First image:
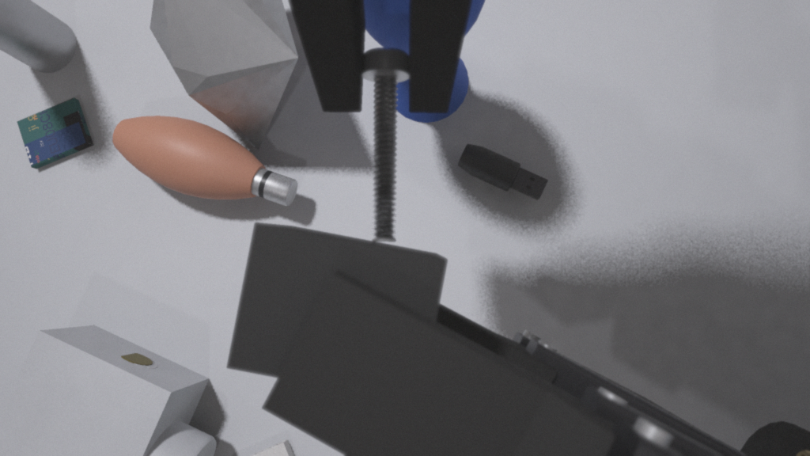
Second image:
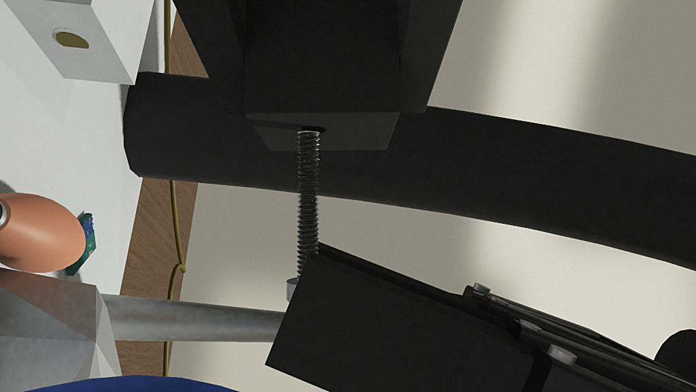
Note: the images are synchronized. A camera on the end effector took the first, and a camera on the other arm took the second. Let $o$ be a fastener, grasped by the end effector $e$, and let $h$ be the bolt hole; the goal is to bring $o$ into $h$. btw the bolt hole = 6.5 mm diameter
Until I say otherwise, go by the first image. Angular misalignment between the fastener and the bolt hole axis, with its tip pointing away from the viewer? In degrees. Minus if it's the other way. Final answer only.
-1
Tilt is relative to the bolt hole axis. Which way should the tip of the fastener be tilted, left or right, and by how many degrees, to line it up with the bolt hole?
Left, 10 degrees
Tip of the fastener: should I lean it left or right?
Left.
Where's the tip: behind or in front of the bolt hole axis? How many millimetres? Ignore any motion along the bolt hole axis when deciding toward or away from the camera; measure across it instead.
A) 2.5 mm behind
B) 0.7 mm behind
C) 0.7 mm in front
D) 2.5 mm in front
B
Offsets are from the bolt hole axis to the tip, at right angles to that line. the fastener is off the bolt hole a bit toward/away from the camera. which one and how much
away, 0.7 mm
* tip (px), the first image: [384, 241]
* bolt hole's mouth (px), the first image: [378, 243]
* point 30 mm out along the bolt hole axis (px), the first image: [406, 94]
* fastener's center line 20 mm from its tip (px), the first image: [385, 141]
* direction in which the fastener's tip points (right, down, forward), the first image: [-0.01, 1.00, -0.03]
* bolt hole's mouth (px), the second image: [312, 130]
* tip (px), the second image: [308, 131]
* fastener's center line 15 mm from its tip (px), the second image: [308, 199]
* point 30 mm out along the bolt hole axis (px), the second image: [312, 267]
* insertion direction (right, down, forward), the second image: [-0.01, -0.99, 0.14]
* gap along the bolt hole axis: 0.5 mm
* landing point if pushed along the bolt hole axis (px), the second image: [308, 128]
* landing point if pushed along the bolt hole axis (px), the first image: [383, 244]
